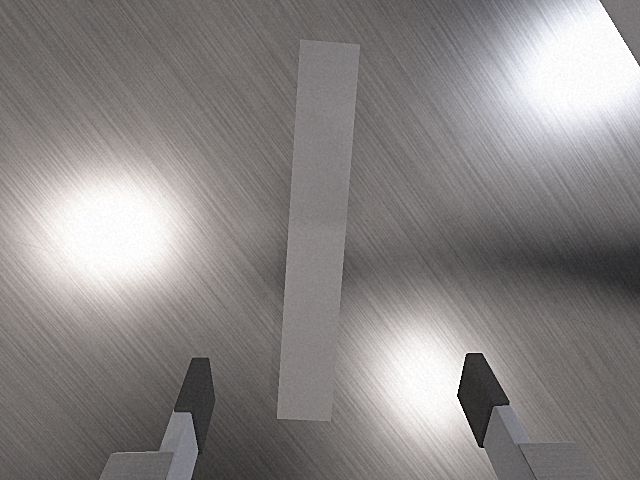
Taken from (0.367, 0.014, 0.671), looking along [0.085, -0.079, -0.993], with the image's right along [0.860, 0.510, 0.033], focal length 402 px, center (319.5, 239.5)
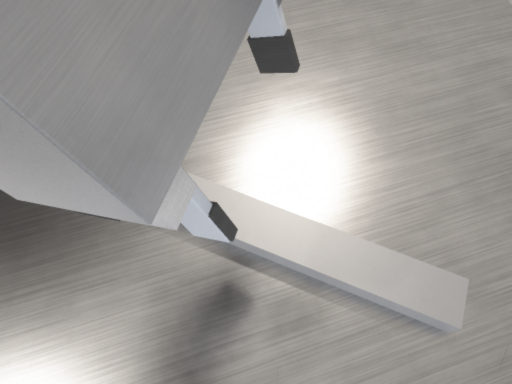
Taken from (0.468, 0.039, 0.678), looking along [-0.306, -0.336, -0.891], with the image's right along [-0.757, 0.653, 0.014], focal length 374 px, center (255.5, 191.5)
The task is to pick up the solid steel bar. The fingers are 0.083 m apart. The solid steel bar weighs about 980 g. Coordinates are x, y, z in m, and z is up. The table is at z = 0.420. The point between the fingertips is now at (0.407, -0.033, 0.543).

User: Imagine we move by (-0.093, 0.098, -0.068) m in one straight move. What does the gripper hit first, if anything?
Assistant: Nothing

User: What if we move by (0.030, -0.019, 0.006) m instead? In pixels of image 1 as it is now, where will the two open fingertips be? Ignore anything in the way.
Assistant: (260, 478) and (511, 471)

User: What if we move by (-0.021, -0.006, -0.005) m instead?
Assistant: (152, 357) and (395, 353)
